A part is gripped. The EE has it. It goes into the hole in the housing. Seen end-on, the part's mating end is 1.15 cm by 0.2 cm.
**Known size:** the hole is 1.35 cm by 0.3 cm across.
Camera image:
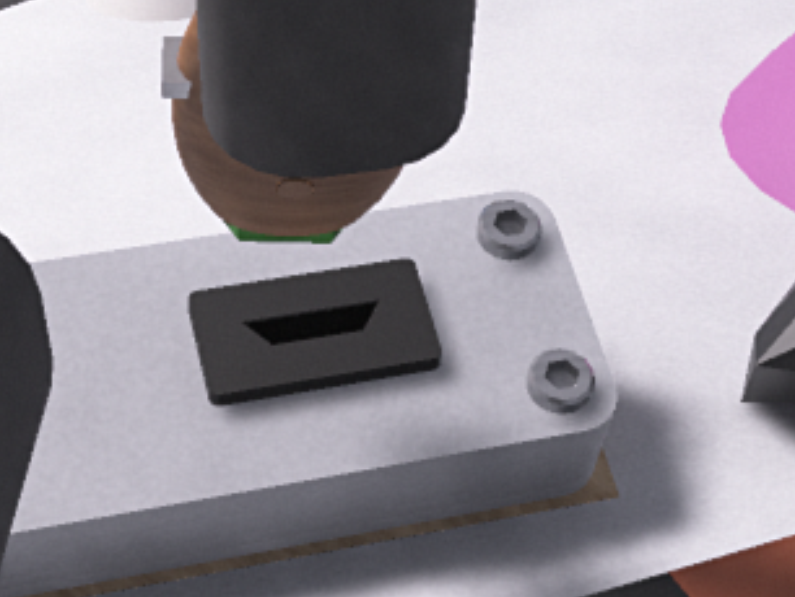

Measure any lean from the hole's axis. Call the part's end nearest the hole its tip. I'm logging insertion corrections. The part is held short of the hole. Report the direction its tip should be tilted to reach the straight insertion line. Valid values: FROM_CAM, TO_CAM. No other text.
TO_CAM
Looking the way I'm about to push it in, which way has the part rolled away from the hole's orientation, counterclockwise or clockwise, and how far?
Clockwise, 12°.
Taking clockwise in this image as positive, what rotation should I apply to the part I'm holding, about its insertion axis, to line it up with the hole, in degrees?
-12°
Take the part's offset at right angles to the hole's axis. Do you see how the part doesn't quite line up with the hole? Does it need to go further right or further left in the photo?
It needs to go further right.
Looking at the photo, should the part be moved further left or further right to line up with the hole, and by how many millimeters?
Further right, 3.3 mm
